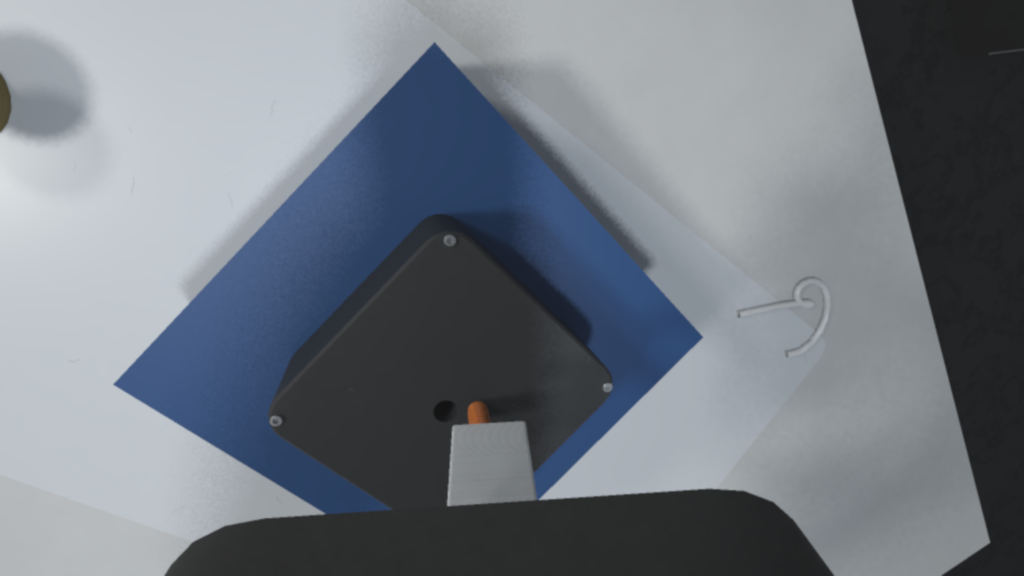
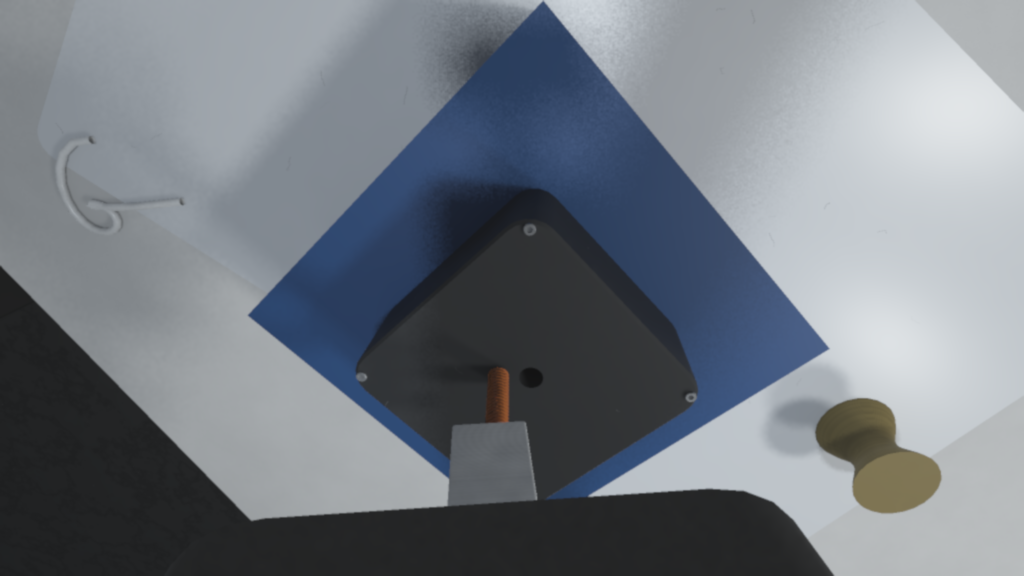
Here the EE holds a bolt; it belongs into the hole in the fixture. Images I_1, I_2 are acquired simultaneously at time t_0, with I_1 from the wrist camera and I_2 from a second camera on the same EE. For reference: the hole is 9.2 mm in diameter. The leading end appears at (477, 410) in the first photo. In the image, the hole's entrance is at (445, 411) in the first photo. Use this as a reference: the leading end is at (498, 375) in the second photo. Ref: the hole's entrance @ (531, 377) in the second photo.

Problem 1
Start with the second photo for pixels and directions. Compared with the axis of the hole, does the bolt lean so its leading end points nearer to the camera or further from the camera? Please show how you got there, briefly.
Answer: Leading end at (498, 375)
20 mm back along its center line: (497, 411)
If it were straight, that would be at (492, 408)
The difference has a component of 3.0 px further from the camera
At about 2.34 px/mm, that's 3.0 / 2.34 = 1.3 mm
Its rear end leans asin(1.3 / 20) = 4° that way, so its leading end points nearer to the camera
=> nearer

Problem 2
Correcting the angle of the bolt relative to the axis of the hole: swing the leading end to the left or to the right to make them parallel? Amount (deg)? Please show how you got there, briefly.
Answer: Leading end at (498, 375)
20 mm back along its center line: (497, 411)
If it were straight, that would be at (492, 408)
The difference has a component of 5.5 px to the right
At about 2.92 px/mm, that's 5.5 / 2.92 = 1.9 mm
Its rear end leans asin(1.9 / 20) = 5° that way, so its leading end points to the left
=> 5 degrees right
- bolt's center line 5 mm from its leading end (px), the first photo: (478, 416)
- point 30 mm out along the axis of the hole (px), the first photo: (454, 456)
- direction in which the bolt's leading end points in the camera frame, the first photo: [-0.14, -0.22, 0.97]
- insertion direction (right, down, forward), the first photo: [-0.22, -0.28, 0.93]
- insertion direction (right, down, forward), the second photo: [0.08, -0.42, 0.90]
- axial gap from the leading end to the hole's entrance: 0.6 mm
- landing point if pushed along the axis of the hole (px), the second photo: (498, 374)
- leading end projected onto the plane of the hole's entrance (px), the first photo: (477, 409)
